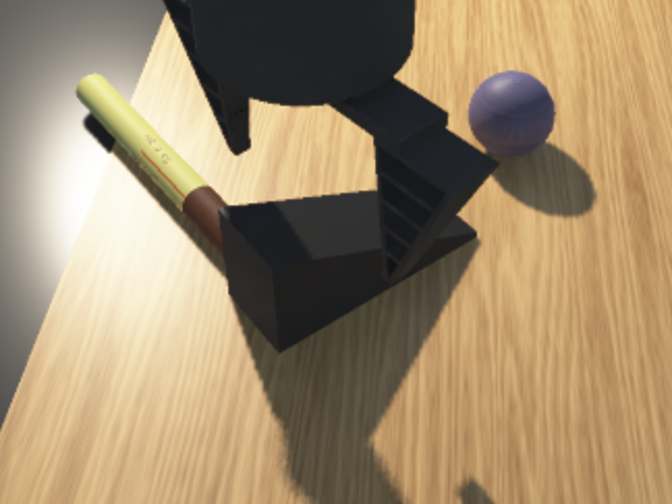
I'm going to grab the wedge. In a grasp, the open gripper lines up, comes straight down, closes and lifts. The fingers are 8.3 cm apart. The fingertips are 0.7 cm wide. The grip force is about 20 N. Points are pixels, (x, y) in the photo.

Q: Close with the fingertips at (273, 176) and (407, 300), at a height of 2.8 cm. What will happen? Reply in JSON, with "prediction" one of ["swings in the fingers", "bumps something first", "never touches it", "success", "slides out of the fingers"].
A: {"prediction": "success"}
